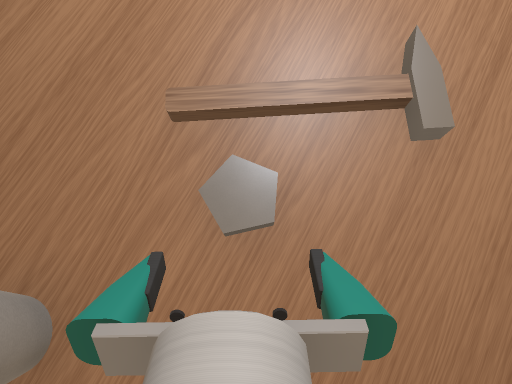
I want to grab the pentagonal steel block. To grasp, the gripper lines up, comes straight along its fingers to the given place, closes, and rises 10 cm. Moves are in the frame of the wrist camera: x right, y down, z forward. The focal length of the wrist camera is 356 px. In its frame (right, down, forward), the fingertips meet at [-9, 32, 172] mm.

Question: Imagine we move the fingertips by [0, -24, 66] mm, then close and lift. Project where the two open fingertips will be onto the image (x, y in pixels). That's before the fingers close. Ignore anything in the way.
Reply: [189, 204] and [294, 202]

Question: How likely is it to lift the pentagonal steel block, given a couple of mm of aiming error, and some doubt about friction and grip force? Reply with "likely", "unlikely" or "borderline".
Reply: unlikely

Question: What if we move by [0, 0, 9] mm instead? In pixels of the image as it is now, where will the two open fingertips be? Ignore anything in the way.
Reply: [169, 256] and [306, 254]

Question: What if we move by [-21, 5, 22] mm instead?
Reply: [137, 262] and [264, 260]

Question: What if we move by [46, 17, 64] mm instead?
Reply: [258, 267] and [363, 265]

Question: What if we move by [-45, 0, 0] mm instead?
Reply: [71, 260] and [215, 257]

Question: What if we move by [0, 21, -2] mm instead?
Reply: [163, 304] and [309, 302]

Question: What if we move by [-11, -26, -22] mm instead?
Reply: [124, 208] and [290, 205]

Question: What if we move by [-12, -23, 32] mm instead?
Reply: [158, 209] and [279, 206]

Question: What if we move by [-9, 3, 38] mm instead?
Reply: [165, 252] and [284, 250]
